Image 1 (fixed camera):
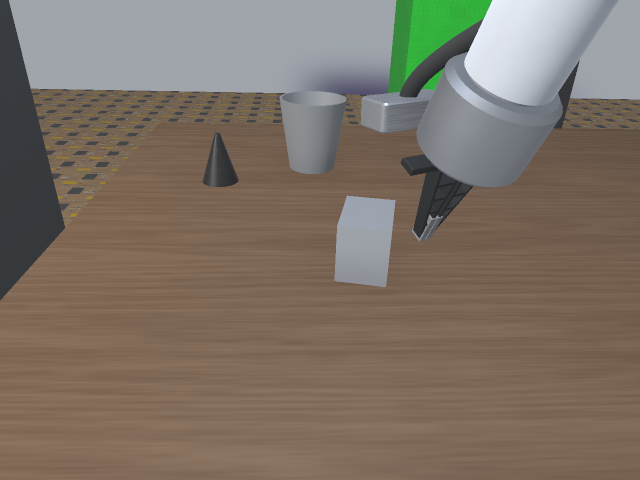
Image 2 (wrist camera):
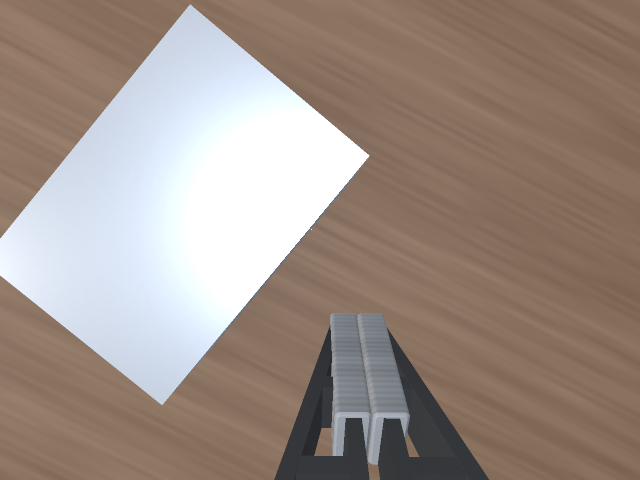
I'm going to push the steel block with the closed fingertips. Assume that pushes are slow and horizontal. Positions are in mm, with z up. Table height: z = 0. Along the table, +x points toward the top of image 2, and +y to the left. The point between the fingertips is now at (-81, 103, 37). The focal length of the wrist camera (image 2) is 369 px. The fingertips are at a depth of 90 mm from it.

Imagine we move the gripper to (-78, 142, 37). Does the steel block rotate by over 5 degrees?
Yes.

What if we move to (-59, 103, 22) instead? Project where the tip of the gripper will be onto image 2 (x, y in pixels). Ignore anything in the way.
(350, 240)

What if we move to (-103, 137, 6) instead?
(240, 371)

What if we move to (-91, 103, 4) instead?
(345, 333)
